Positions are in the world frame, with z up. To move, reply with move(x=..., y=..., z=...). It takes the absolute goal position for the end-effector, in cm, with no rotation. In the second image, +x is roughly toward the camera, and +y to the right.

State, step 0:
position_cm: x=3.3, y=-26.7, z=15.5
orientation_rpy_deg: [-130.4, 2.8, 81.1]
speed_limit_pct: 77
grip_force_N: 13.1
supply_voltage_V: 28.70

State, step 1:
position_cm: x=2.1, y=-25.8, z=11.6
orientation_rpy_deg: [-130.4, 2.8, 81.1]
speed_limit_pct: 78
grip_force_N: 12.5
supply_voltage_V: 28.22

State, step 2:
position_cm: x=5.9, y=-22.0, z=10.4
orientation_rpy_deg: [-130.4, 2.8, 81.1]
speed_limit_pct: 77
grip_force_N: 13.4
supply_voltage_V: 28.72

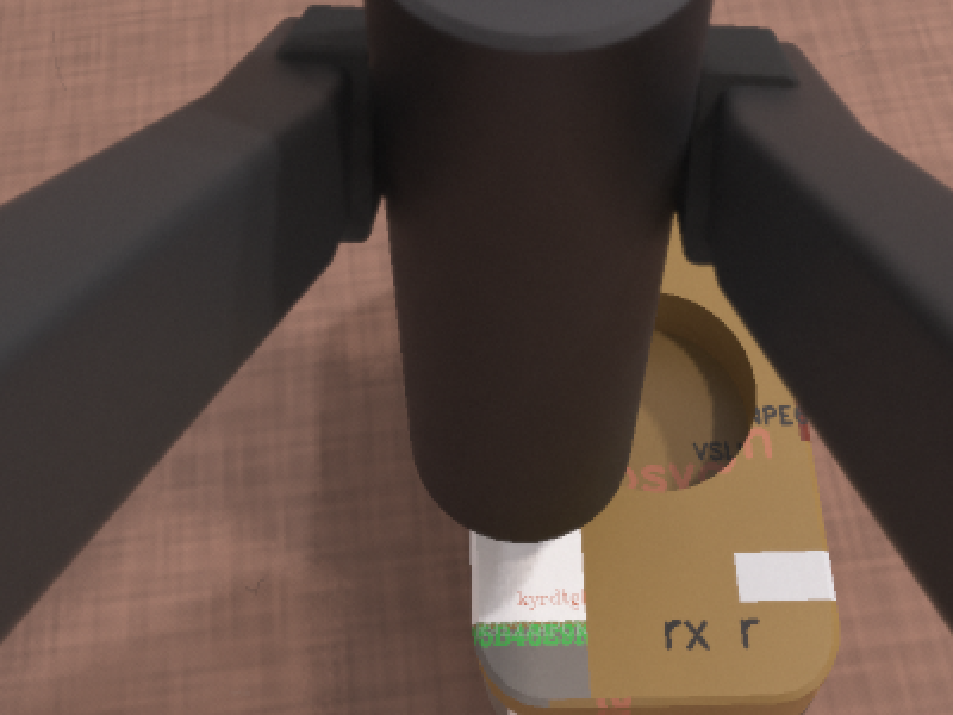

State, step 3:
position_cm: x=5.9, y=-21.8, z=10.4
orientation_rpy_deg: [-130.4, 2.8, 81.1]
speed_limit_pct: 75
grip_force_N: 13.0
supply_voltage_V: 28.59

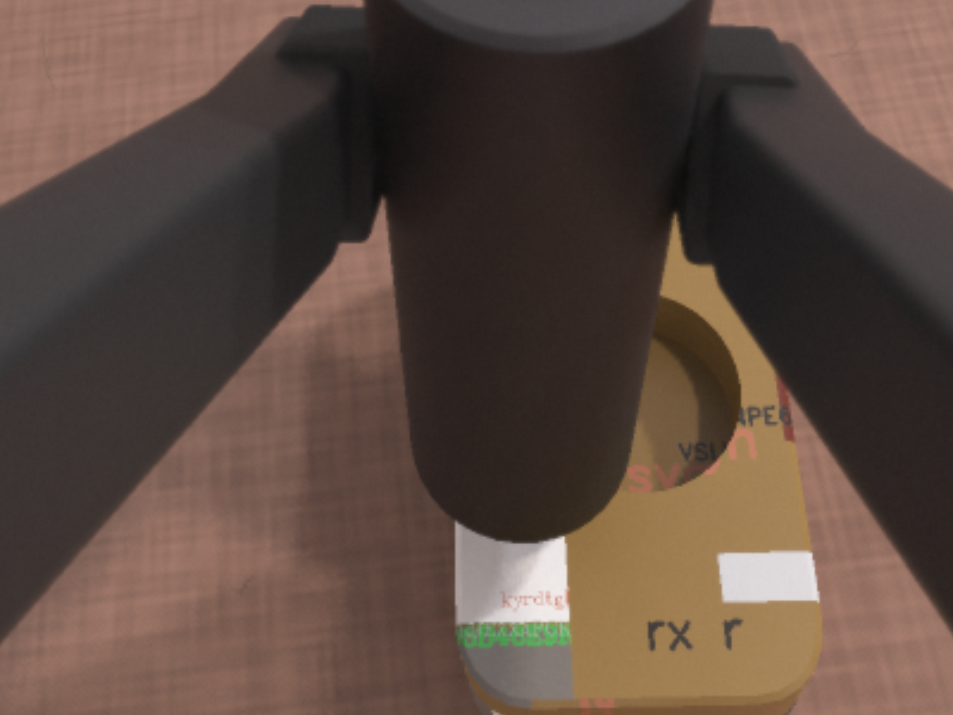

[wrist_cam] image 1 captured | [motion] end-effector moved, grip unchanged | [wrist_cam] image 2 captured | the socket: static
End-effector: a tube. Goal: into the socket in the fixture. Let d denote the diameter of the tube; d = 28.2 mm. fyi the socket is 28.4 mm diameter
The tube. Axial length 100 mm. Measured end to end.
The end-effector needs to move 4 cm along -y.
move(x=5.9, y=-25.8, z=10.4)

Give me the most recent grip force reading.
13.0 N

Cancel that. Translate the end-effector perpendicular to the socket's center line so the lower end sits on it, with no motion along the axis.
move(x=5.0, y=-20.1, z=10.4)
